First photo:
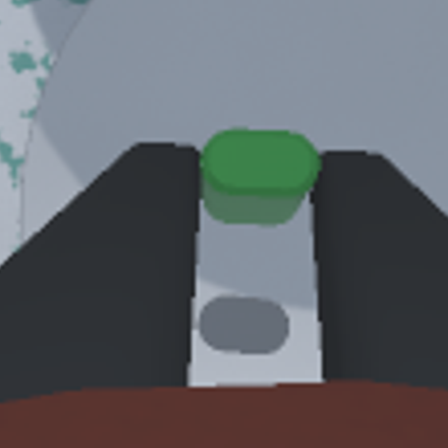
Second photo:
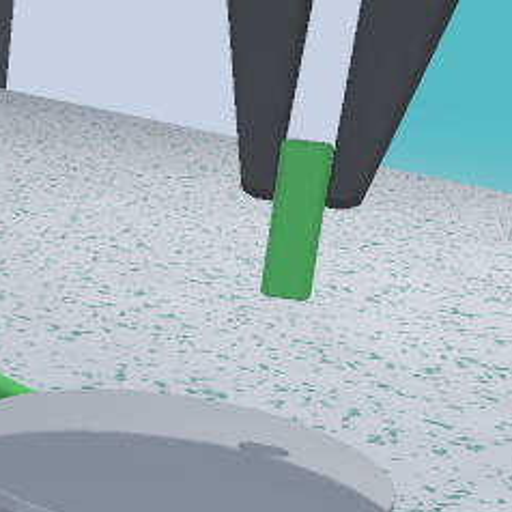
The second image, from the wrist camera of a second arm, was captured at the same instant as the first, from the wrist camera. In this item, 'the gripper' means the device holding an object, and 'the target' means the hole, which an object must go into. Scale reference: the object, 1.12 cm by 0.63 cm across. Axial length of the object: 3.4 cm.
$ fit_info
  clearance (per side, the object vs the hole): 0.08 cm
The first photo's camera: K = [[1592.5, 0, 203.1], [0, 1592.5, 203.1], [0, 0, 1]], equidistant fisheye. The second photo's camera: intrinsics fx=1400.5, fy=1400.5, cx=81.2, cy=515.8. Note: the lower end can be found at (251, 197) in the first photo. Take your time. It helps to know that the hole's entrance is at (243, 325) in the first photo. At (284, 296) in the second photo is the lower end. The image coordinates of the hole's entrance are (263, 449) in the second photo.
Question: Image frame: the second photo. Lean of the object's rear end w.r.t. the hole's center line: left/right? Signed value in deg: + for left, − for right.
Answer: 0.9

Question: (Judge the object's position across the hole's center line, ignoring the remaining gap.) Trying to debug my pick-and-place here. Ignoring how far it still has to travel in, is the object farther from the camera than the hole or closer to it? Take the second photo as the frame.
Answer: Closer

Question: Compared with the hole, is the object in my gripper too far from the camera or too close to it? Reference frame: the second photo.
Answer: It's too close to the camera.
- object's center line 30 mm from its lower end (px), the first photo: (259, 166)
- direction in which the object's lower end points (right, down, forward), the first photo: [0.00, 0.09, 1.00]
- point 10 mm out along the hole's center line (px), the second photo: (270, 410)
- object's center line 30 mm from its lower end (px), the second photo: (305, 159)
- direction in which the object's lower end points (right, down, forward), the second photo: [-0.10, 0.93, 0.36]
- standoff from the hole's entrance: 40 mm
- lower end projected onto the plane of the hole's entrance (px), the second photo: (256, 466)
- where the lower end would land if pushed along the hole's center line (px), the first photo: (248, 226)

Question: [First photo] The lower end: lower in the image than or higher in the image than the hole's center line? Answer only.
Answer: higher
